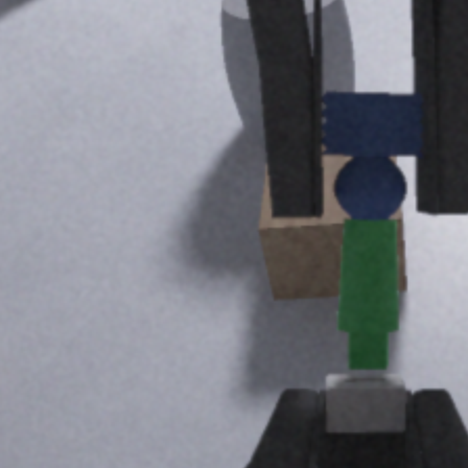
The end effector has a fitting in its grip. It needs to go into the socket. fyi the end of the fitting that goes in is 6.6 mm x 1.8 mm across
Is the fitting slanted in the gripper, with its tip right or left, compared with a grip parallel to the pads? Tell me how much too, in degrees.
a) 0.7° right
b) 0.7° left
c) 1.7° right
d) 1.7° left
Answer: d
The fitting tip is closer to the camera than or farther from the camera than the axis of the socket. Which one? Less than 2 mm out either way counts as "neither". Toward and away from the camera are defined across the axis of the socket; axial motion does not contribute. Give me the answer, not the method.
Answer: farther
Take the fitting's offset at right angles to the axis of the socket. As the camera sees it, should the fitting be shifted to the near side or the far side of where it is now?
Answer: the near side
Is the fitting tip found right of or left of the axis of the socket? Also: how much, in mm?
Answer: right, 0.4 mm
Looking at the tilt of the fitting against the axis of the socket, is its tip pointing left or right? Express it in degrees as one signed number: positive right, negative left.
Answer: -1.3
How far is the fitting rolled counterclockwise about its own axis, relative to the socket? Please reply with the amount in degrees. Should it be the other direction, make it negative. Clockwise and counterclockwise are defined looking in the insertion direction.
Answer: 0.0
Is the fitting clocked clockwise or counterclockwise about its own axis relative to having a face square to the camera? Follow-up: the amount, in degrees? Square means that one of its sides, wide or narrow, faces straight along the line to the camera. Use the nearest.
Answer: counterclockwise, 3.1°
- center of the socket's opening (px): (365, 380)
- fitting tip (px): (367, 368)
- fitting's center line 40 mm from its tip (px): (371, 125)
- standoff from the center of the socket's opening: 1.2 mm
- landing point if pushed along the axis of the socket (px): (367, 375)
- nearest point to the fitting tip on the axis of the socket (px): (364, 372)
